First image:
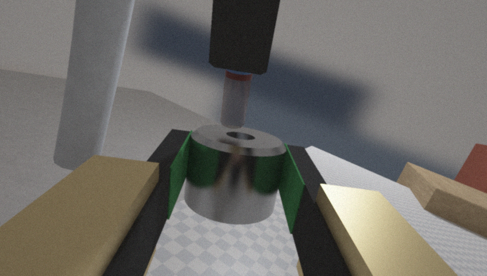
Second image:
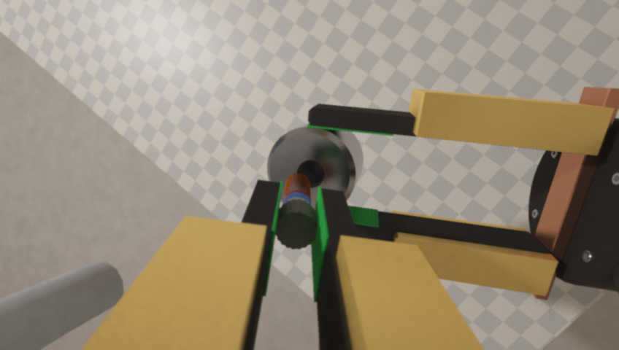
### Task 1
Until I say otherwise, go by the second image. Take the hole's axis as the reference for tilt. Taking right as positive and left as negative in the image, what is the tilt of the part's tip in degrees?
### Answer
-17°
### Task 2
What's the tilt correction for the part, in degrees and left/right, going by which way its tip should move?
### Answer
17° right
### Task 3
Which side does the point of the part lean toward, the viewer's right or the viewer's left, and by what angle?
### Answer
The viewer's left, 17°
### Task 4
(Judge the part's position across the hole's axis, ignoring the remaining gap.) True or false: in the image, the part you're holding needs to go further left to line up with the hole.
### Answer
False
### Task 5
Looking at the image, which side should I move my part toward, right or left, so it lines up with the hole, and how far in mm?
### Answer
Right, 5.1 mm
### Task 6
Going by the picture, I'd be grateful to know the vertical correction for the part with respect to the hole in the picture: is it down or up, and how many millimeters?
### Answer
Up, 4.2 mm
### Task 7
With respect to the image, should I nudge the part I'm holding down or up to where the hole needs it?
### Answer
up
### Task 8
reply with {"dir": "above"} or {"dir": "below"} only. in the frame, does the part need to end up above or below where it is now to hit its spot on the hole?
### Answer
{"dir": "above"}
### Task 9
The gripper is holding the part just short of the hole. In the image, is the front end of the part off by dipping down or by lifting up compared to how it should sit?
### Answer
up
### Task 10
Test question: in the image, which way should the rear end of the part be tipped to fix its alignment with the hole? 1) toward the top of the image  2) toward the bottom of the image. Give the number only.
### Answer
1
